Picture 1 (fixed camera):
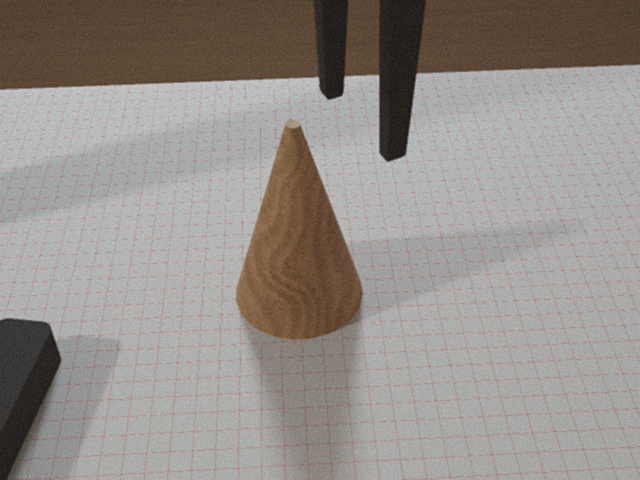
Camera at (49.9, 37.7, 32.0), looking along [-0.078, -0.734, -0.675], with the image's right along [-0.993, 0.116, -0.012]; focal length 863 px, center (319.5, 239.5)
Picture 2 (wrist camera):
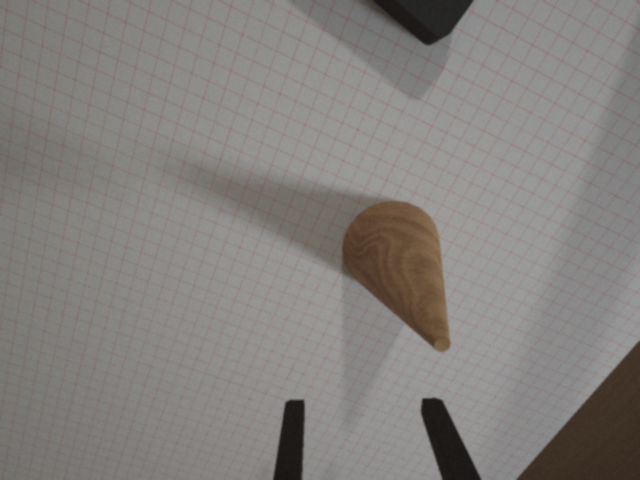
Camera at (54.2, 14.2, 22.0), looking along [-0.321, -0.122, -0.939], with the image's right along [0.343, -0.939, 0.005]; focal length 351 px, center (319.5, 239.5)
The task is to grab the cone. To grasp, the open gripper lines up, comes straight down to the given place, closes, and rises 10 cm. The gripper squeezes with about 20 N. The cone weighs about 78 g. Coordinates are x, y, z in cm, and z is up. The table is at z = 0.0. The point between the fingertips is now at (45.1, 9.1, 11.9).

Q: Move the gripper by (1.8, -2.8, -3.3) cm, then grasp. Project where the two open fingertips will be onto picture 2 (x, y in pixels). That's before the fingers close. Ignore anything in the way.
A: (378, 336) and (473, 335)

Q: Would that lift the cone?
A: No.
